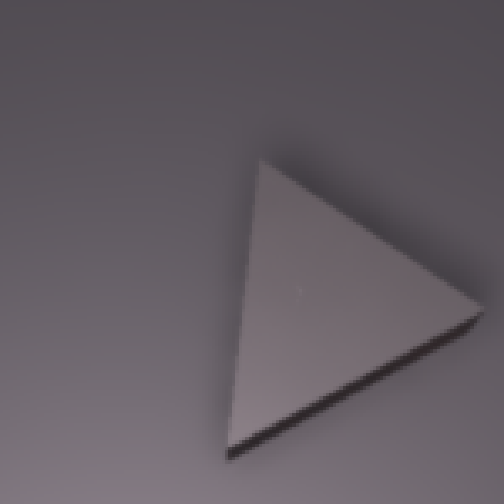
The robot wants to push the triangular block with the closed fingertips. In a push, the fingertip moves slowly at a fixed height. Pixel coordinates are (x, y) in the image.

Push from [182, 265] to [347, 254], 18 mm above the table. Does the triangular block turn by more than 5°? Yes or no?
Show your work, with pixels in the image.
In the image, it goes mostly right.
The center of mass is at [320, 317].
The push's line passes above the center of mass.
Pushing right, above the center of mass, turns it clockwise.
Answer: Yes
